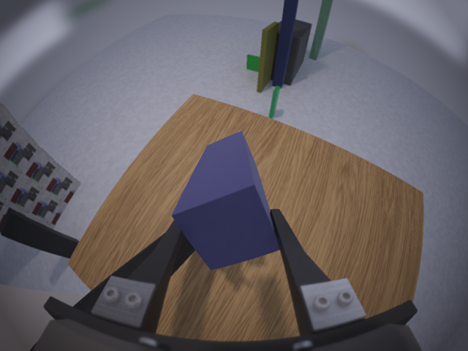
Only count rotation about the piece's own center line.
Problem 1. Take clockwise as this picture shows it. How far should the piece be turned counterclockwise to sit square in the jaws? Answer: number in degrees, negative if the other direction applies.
-23
